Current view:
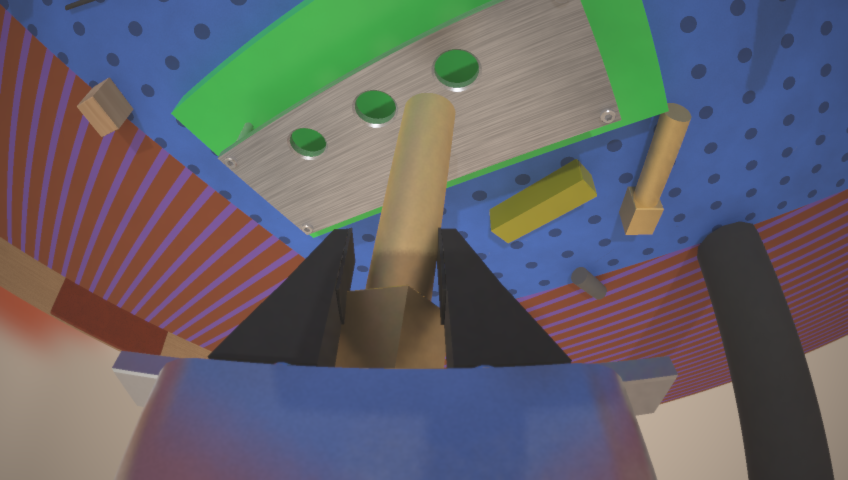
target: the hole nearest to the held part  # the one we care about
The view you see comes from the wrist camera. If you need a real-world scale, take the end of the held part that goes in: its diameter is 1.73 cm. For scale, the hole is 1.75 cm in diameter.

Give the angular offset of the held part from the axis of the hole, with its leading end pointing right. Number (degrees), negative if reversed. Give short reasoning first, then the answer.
Leading end at (429, 111)
50 mm back along its center line: (407, 240)
If it were straight, that would be at (422, 225)
The difference has a component of 16.0 px left
At about 3.74 px/mm, that's 16.0 / 3.74 = 4.3 mm
Its back end leans asin(4.3 / 50) = 5° that way, so its leading end points right
Answer: 5
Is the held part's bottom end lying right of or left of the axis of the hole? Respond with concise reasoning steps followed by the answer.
Leading end at (429, 111), hole at (456, 70)
Gap along the axis ≈ 27.9 mm
Pushed straight in, it lands at (432, 70)
Its miss has a component of 24.3 px left
Scale that way ≈ 2.59 px/mm
Offset = 24.3 / 2.59 = 9.4 mm
Answer: Left
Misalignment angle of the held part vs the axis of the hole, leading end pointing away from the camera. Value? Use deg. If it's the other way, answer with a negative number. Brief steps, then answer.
If it were straight, the held part would be seen about 36° from end-on
It's seen about 45° from end-on
Its back end leans 45 - 36 = 9° away from the camera, so its leading end points toward the camera
Answer: -9
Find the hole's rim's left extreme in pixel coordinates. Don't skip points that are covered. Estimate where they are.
(434, 70)
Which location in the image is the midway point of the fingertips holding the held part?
(395, 244)
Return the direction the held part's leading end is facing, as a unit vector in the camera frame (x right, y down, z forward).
[0.14, -0.87, 0.48]
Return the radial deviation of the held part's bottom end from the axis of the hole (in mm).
9.4 mm
